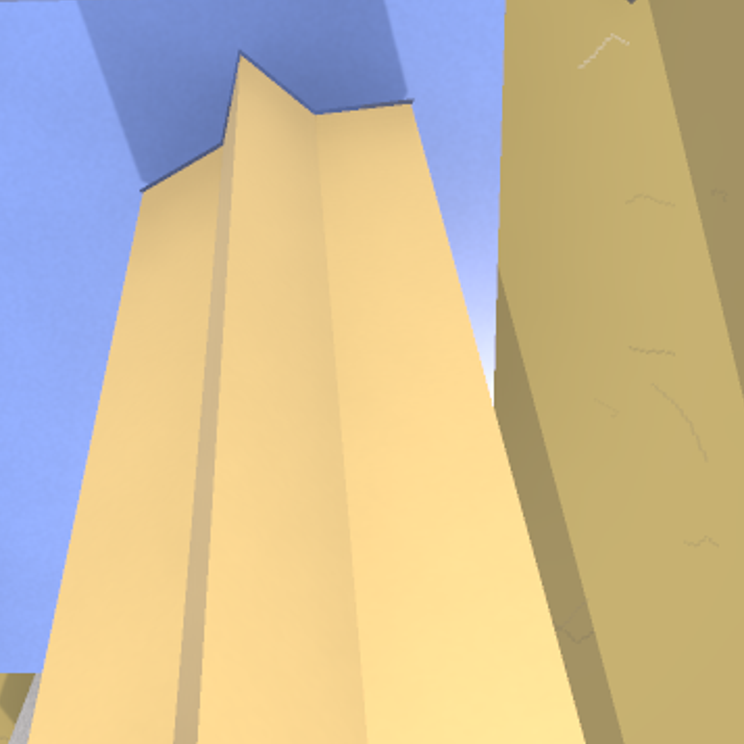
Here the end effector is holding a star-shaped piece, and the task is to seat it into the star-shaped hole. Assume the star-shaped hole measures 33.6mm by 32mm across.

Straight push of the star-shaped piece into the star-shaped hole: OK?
Yes. It's lined up and straight, so push it straight in.
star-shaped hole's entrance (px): (290, 187)
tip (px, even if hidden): (290, 185)
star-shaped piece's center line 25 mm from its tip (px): (293, 273)
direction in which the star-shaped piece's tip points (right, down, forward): [0.00, -0.36, 0.93]
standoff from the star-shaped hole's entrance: 0.2 mm
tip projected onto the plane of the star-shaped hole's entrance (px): (290, 185)
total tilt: 0°
